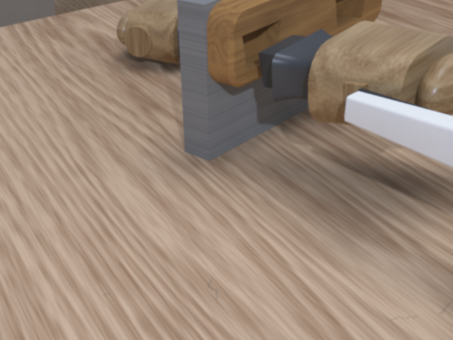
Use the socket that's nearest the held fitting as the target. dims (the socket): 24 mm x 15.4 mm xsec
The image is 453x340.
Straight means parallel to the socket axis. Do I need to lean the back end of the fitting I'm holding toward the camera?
Yes.

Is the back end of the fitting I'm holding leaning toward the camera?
No.

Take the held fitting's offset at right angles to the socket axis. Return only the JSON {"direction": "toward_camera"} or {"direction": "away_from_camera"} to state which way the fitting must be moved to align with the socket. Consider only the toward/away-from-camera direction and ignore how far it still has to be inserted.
{"direction": "toward_camera"}

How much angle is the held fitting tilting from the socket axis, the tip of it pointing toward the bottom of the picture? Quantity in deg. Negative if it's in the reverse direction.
4

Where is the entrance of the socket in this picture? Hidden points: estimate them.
(261, 46)

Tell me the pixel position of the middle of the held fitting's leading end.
(275, 61)

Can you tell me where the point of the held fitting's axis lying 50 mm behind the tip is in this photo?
(392, 78)

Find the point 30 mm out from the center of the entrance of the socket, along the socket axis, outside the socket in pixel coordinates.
(324, 60)

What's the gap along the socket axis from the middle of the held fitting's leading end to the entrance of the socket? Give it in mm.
4.7 mm

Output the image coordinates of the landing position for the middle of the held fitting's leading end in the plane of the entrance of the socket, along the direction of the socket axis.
(265, 59)

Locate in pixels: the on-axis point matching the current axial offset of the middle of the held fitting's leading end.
(271, 48)

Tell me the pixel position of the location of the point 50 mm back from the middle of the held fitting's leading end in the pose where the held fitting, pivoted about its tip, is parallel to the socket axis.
(385, 88)
